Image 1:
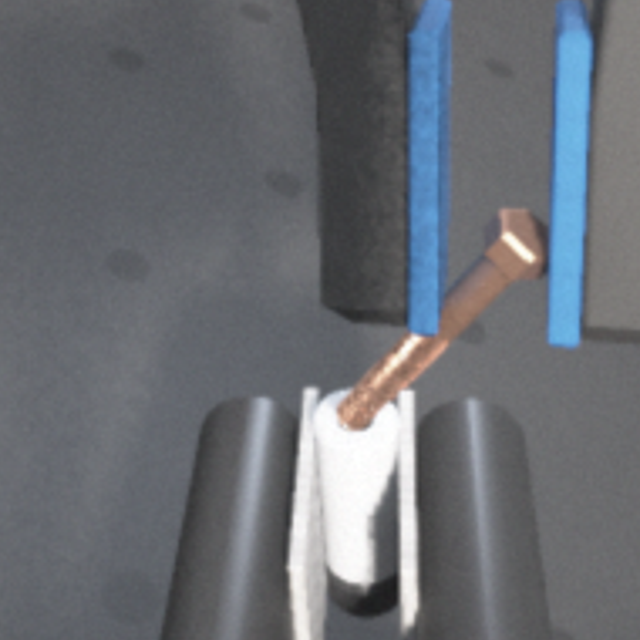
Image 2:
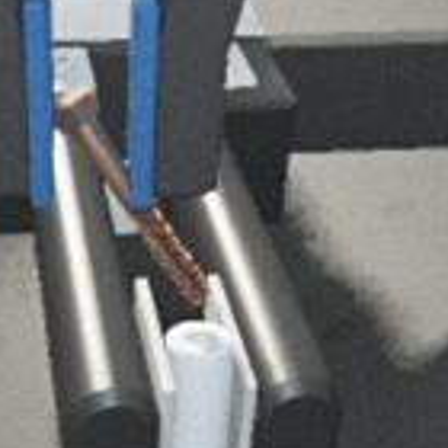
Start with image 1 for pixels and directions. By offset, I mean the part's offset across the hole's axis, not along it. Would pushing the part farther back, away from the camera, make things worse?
No
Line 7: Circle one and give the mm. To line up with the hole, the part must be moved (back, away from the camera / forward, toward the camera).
Back, away from the camera, 3 mm
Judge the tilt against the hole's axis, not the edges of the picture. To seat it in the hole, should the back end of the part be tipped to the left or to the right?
left
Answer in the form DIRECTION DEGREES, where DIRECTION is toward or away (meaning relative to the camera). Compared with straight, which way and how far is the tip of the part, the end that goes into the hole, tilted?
away 9.6
